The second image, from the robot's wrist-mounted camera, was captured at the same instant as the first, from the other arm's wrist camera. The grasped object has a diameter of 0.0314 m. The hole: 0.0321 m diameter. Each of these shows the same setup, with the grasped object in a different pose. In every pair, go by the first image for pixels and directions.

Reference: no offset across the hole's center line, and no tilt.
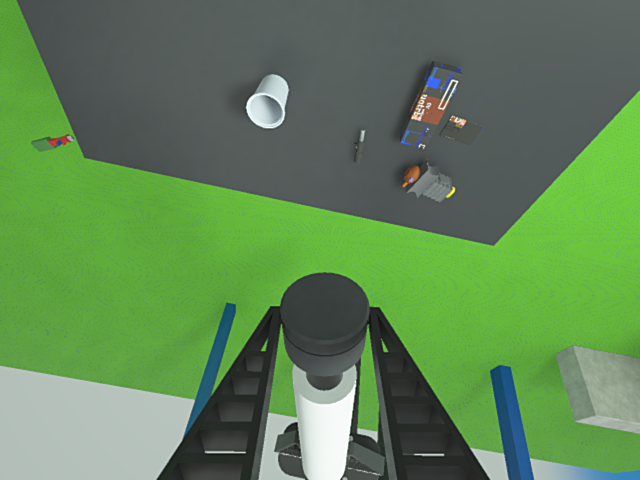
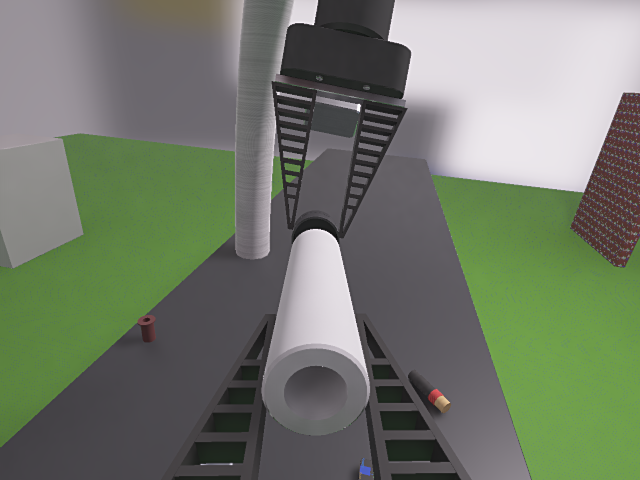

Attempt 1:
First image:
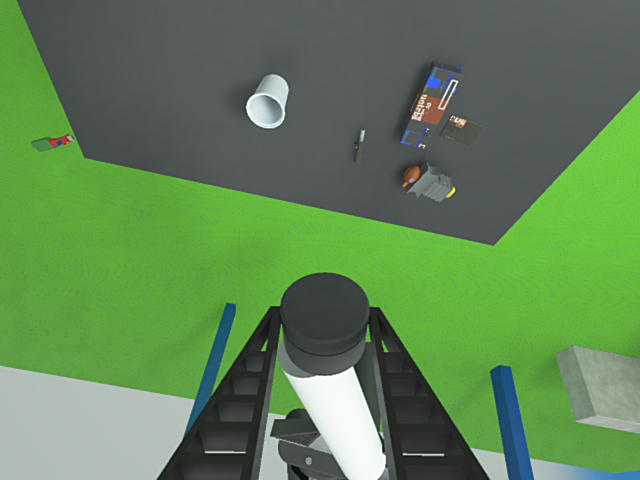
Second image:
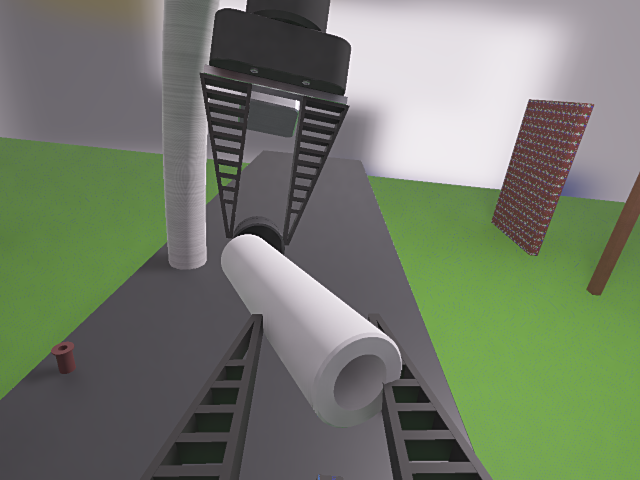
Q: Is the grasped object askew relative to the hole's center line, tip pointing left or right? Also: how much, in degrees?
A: Left, 15 deg
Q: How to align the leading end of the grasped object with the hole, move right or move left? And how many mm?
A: Right, 6.8 mm
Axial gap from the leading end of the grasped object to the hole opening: 12.9 mm

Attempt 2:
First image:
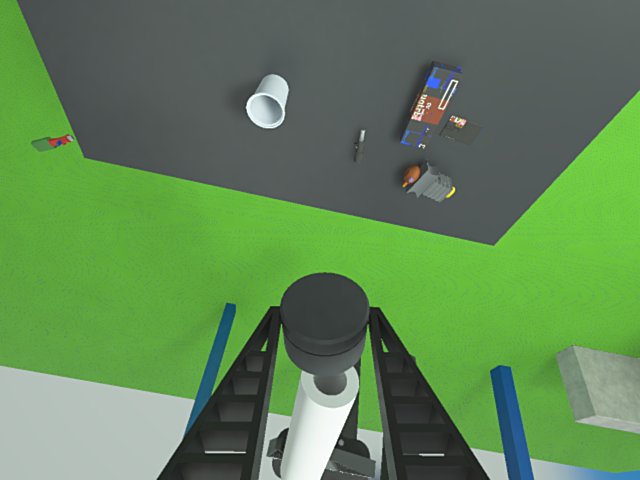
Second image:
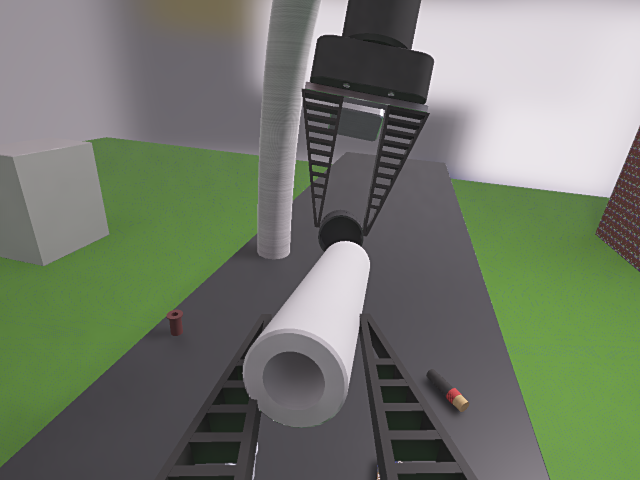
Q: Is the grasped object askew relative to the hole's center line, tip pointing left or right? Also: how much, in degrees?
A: Right, 9 deg
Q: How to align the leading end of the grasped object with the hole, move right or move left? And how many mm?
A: Left, 3.0 mm
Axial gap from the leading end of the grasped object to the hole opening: 47.4 mm

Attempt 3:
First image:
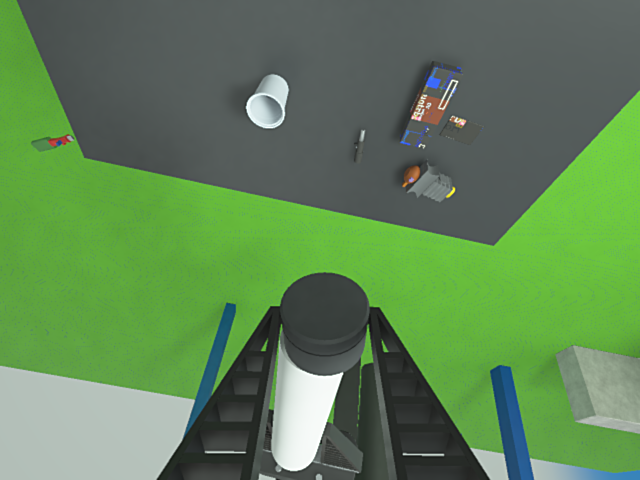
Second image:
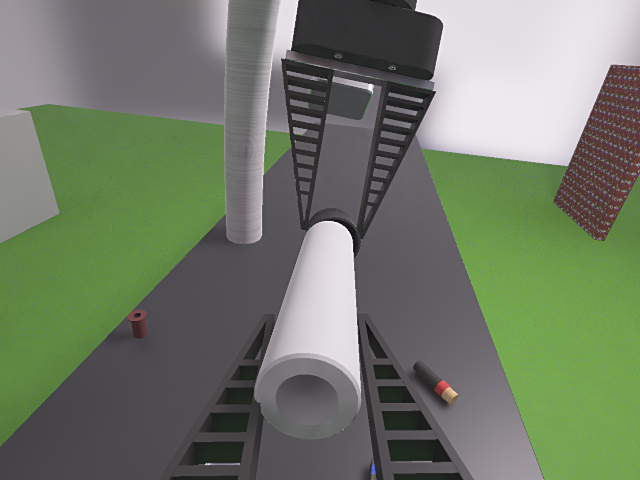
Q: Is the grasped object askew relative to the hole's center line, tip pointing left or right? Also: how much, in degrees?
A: Right, 7 deg
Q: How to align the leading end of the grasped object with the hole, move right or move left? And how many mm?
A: Right, 3.9 mm
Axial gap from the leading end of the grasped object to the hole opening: 2.5 mm

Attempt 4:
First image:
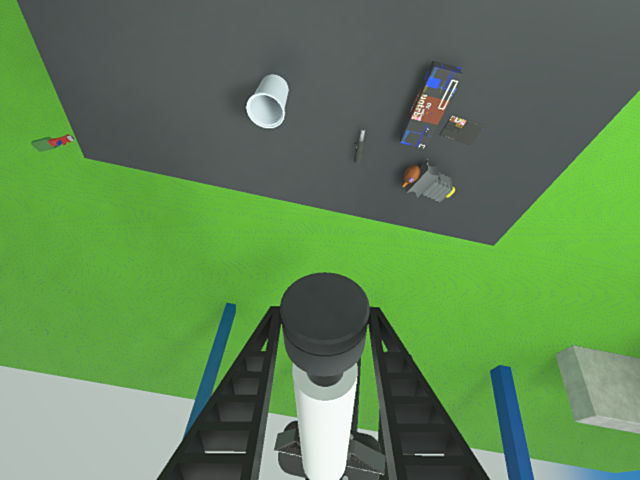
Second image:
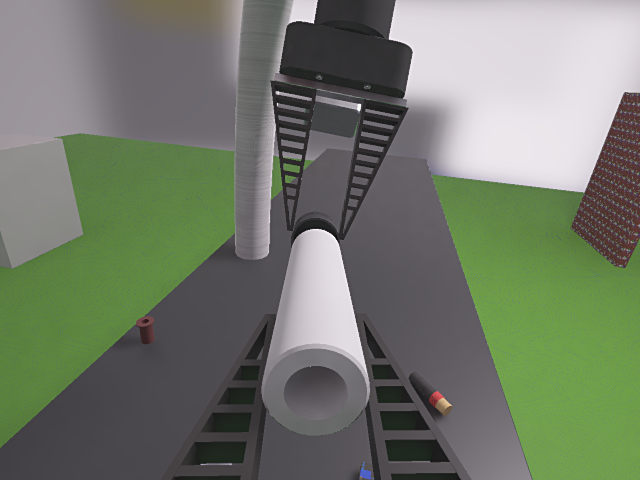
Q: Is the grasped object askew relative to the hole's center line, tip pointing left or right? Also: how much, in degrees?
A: 0 deg
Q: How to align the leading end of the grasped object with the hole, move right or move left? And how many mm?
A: Left, 0.3 mm
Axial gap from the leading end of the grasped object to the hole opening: 25.7 mm
